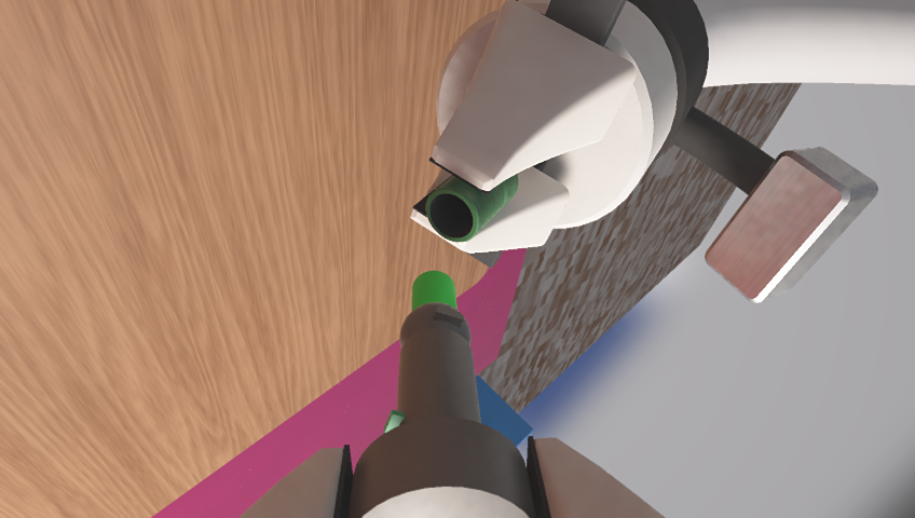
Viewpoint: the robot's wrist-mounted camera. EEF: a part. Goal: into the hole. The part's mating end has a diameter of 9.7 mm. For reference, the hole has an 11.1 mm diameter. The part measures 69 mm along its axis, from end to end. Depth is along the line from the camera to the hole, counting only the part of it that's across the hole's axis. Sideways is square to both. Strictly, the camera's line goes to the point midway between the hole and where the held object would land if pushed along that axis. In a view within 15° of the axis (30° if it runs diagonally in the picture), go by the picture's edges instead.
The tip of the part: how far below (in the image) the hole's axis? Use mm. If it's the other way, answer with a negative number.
+8.9
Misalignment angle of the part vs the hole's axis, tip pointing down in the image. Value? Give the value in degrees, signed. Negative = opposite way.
-20
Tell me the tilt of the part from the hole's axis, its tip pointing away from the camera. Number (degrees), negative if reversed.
+25
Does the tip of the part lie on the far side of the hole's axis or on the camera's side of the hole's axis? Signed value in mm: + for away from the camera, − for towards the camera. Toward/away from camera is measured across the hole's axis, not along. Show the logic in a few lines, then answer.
Tip at (433, 288), hole at (451, 216)
Gap along the axis ≈ 8.8 mm
Pushed straight in, it lands at (452, 269)
Its miss has a component of 36.2 px away from the camera
Scale that way ≈ 3.23 px/mm
Offset = 36.2 / 3.23 = 11.2 mm
=> +11.2
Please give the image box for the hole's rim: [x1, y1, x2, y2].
[429, 193, 473, 238]
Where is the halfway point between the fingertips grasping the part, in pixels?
(440, 479)
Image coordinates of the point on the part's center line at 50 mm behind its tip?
(439, 449)
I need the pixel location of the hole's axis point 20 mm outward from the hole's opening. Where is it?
(403, 259)
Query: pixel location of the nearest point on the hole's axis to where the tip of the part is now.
(431, 234)
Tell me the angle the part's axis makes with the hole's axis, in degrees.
32 degrees
